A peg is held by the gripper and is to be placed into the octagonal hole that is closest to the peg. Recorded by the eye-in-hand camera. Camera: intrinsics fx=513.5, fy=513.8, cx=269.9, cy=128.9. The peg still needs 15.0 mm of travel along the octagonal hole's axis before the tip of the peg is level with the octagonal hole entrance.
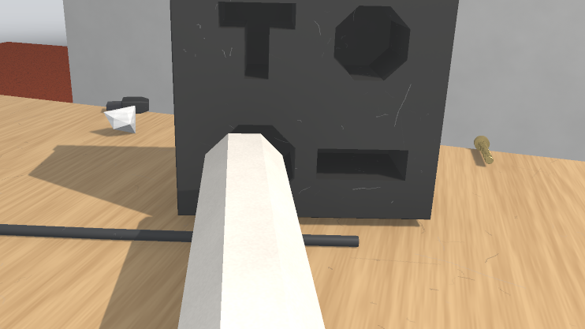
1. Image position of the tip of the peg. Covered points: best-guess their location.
[243, 168]
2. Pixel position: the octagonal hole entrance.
[255, 162]
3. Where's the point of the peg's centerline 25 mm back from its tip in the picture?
[244, 194]
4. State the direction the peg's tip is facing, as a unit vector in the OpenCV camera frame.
[-0.06, -0.30, 0.95]
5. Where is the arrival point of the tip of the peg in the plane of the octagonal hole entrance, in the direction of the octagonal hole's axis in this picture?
[245, 155]
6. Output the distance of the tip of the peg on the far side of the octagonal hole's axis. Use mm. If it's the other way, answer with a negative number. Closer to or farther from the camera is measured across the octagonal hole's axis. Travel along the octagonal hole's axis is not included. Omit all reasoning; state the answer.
-3
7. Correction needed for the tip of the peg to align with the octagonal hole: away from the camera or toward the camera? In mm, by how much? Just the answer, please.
3 mm away
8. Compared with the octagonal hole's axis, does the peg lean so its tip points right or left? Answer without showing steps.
left
